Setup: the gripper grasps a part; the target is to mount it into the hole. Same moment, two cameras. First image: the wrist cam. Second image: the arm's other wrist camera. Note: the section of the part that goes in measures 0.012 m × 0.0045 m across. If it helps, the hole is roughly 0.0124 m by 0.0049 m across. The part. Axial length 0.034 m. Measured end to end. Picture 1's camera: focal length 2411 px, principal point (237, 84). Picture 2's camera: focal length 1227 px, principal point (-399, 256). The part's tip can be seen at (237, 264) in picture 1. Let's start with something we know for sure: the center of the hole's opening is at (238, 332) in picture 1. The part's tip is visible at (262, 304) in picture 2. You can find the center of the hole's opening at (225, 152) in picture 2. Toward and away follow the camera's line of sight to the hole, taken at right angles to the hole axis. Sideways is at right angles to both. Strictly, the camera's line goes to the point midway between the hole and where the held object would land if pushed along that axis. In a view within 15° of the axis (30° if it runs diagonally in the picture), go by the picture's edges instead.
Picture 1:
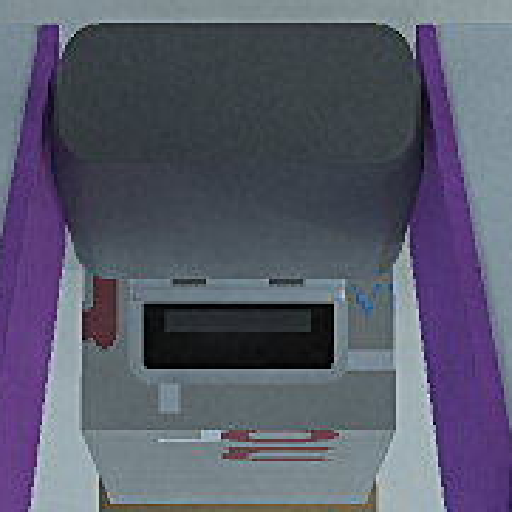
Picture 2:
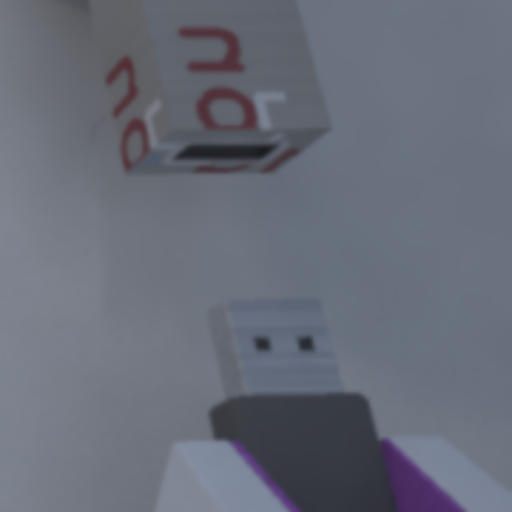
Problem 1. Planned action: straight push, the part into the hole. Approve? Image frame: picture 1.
Yes. It's lined up and straight, so slide it straight in.
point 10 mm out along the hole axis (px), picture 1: (238, 301)
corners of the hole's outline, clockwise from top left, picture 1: (143, 295), (333, 295), (333, 369), (142, 369)
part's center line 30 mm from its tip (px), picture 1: (237, 120)
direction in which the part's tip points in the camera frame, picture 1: [0.00, 0.29, 0.96]
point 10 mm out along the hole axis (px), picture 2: (242, 224)
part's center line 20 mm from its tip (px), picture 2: (302, 468)
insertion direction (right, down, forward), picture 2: [-0.03, -0.93, 0.37]
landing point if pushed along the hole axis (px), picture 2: (225, 152)
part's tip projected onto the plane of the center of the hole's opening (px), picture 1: (237, 332)
